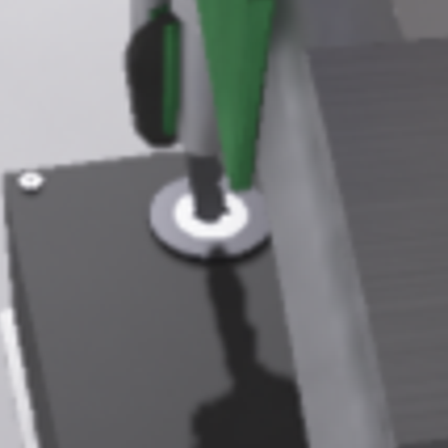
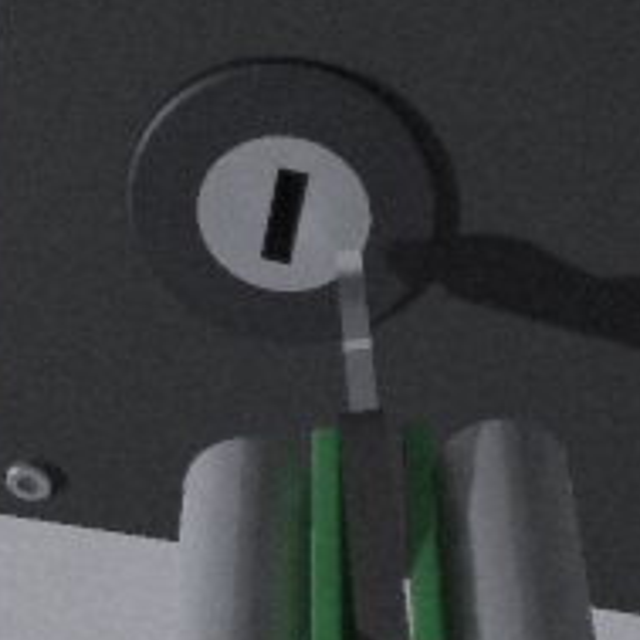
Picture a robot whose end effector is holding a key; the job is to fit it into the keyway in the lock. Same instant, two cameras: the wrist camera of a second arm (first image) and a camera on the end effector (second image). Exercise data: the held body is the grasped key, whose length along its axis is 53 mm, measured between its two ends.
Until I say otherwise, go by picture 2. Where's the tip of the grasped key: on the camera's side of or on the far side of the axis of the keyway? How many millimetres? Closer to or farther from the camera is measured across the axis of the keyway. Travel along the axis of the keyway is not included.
Far side, 2.1 mm
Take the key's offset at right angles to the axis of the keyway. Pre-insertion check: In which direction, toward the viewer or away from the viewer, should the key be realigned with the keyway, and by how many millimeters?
Toward the viewer, 2.1 mm
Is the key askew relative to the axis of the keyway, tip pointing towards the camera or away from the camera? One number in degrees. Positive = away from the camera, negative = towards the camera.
-8.3
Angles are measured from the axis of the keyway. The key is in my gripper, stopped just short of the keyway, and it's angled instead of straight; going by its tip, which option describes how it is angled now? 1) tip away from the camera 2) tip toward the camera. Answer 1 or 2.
2
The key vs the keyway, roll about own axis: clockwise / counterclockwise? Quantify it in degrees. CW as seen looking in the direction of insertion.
Counterclockwise, 18.1°
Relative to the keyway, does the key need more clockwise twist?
Yes.
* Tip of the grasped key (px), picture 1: [213, 220]
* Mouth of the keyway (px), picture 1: [211, 213]
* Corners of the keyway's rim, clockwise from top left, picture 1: [188, 212], [230, 206], [233, 215], [191, 221]
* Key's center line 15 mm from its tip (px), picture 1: [208, 166]
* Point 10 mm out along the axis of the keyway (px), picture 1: [213, 174]
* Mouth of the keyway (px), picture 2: [284, 216]
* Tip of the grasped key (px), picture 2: [349, 262]
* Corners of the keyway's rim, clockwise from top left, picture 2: [278, 166], [310, 173], [290, 264], [259, 258]
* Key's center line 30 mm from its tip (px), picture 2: [378, 548]
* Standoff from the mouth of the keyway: 3.1 mm
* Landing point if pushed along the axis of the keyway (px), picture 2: [349, 242]
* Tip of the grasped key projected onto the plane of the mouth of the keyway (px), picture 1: [213, 233]
